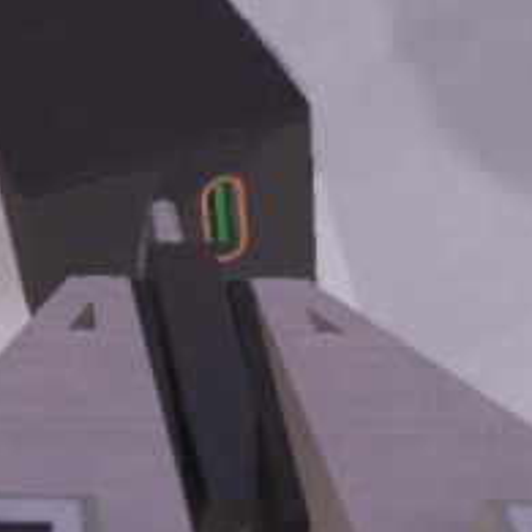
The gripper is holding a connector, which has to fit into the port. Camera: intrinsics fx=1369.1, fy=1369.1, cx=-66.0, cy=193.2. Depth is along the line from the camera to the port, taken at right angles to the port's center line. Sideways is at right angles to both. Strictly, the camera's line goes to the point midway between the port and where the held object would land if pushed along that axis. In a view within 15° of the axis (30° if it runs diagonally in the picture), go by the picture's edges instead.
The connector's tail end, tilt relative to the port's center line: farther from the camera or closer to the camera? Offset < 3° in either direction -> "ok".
ok
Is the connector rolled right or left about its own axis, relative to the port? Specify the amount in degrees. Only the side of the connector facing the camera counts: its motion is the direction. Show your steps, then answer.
Across its tip, its midline runs from (141, 234) to (170, 234)
Matched to the port, that would run from (141, 236) to (170, 232)
So it's rolled about 11° right
Answer: Right, 11°
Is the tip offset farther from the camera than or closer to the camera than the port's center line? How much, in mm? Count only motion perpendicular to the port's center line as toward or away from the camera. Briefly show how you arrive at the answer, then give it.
Tip at (155, 234), port at (224, 219)
Gap along the axis ≈ 2.8 mm
Pushed straight in, it lands at (145, 214)
Its miss has a component of 42.6 px closer to the camera
Scale that way ≈ 8.43 px/mm
Offset = 42.6 / 8.43 = 5.1 mm
Answer: Closer, 5.1 mm
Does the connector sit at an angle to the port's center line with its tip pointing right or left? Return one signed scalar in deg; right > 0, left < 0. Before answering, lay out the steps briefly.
Tip at (155, 234)
20 mm back along its center line: (198, 424)
If it were straight, that would be at (244, 400)
The difference has a component of 52.3 px left
At about 13.68 px/mm, that's 52.3 / 13.68 = 3.8 mm
Its tail end leans asin(3.8 / 20) = 11° that way, so its tip points right
Answer: +11
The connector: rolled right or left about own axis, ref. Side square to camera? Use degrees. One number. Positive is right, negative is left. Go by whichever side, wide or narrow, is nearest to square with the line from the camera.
+16
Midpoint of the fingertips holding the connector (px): (179, 335)
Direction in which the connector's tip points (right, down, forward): [-0.04, -0.68, 0.73]
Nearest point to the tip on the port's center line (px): (236, 239)
